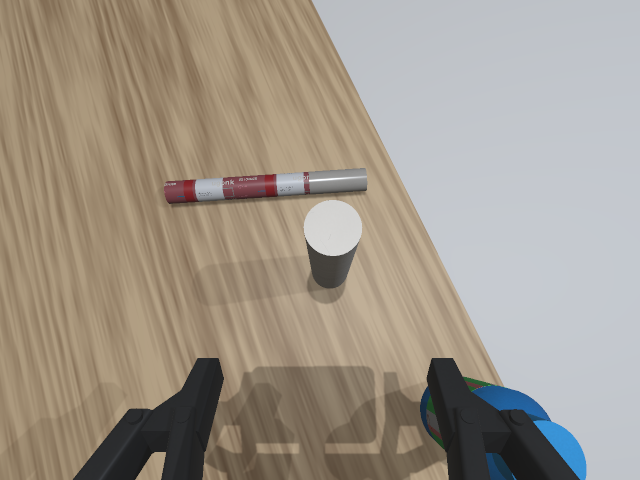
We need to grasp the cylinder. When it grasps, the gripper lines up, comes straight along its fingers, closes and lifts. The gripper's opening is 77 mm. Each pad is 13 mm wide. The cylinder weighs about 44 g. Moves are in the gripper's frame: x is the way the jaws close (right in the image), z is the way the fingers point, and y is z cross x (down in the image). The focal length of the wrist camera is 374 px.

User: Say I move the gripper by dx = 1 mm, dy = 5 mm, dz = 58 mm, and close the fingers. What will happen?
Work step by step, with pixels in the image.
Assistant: Open fingertips: (250, 277) and (401, 277)
Their height above the table: 66 mm
Way in: clear.
The fingers overlap it by 1 mm from their tips.
They only catch its edge, so the first finger pushes it aside.
Answer: A finger catches its edge, and pushes it aside.
